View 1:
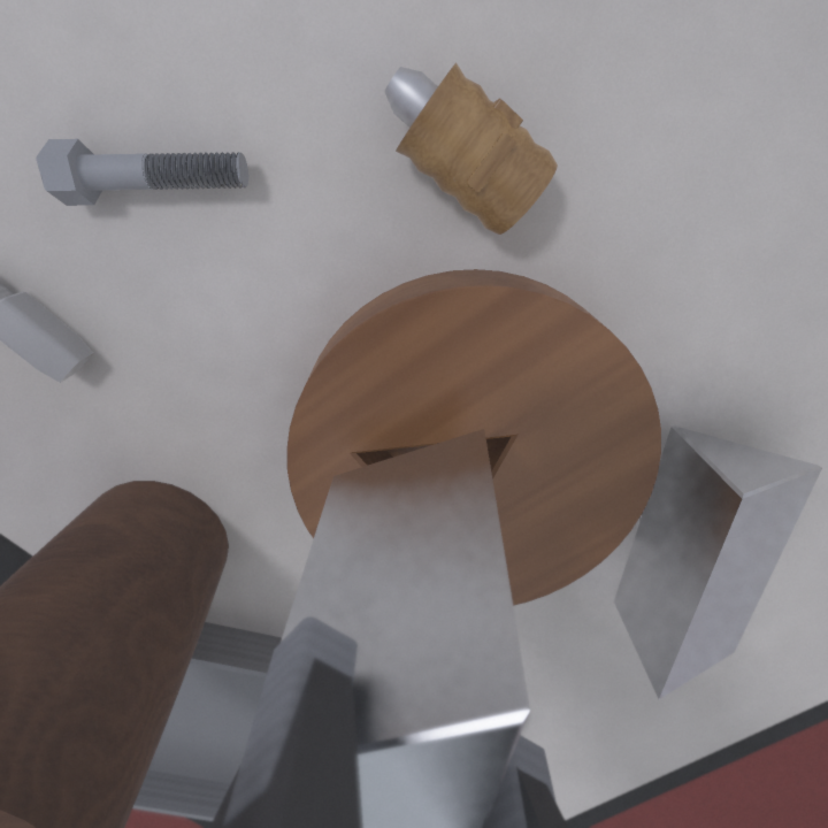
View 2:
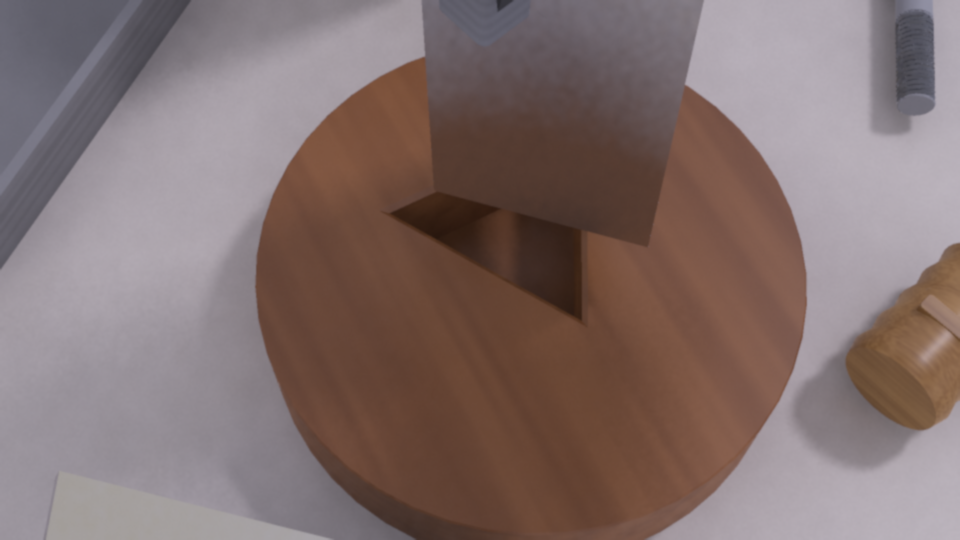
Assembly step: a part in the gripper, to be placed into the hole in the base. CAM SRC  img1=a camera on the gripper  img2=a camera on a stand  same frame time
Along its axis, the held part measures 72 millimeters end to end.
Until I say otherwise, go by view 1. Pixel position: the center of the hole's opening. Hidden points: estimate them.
x=437, y=485
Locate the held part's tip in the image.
x=423, y=488
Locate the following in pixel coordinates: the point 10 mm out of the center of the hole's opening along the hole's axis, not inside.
x=439, y=506
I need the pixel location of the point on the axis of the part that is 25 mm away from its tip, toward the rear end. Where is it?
x=420, y=555
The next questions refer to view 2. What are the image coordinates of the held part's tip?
x=556, y=169
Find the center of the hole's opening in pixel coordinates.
x=517, y=214
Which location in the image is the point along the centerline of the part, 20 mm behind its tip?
x=562, y=103
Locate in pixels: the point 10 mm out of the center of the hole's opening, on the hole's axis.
x=519, y=188
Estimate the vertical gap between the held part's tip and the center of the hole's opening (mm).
11.1
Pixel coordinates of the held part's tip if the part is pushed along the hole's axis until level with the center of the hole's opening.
x=553, y=199
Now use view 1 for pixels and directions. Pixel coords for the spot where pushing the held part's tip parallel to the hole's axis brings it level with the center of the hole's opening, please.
x=422, y=465
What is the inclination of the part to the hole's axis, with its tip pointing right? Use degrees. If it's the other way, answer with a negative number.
3
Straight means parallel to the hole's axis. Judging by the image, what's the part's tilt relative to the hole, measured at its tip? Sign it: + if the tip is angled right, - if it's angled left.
3°
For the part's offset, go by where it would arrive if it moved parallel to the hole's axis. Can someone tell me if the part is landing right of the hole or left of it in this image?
It's landing left of it.
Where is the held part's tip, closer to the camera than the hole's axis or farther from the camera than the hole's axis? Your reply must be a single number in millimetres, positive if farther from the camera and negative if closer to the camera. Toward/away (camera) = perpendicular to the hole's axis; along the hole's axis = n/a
-6.4
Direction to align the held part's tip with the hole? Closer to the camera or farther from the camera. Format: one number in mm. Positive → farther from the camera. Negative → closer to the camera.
6.4
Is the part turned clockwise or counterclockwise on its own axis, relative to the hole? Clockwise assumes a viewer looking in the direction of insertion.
counterclockwise
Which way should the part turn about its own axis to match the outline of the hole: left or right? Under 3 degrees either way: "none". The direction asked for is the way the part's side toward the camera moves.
right
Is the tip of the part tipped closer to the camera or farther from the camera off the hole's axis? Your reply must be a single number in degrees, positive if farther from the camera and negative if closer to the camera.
-1
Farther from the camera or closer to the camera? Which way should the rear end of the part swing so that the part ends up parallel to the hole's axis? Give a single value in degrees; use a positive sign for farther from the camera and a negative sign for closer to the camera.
-1
